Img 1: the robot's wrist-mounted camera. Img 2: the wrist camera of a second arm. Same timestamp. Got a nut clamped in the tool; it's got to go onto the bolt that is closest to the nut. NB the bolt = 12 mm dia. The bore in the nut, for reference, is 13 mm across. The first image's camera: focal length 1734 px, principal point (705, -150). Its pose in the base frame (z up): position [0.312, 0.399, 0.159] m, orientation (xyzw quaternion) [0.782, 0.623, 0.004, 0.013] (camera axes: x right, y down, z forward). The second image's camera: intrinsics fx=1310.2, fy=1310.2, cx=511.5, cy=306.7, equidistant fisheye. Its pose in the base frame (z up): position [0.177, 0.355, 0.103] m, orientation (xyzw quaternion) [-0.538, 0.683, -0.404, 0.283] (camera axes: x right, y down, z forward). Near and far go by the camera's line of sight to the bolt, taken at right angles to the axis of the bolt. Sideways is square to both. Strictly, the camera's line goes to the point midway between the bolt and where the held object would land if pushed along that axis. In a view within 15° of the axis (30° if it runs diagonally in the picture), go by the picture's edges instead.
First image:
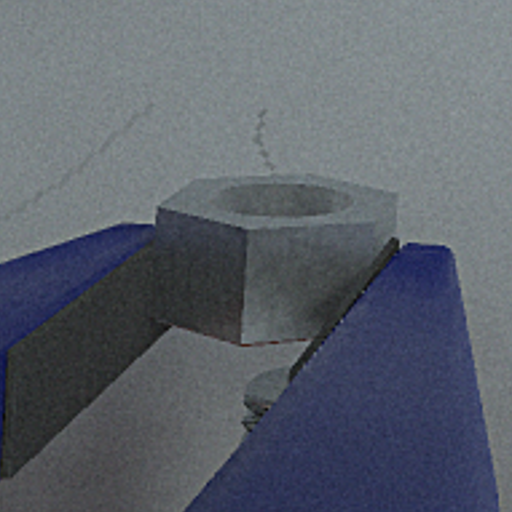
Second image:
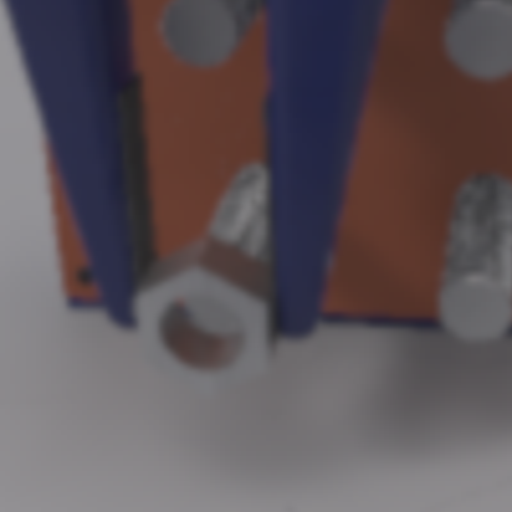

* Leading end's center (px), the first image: (274, 310)
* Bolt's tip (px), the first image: (308, 384)
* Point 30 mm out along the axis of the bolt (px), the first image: (328, 69)
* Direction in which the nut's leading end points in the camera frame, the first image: [-0.07, 1.00, 0.03]
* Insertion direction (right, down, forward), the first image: [-0.07, 1.00, 0.03]
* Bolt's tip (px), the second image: (216, 296)
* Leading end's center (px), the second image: (217, 297)
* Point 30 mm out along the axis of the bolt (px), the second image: (169, 406)
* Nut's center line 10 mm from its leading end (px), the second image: (202, 333)
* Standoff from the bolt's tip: 8.4 mm
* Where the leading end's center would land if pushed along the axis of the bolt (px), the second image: (229, 270)
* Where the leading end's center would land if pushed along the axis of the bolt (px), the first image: (269, 400)
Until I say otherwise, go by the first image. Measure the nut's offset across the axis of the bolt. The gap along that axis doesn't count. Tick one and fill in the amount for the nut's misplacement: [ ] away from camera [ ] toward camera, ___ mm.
Toward camera, 4.3 mm
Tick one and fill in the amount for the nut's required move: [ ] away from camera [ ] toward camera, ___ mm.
Away from camera, 4.3 mm
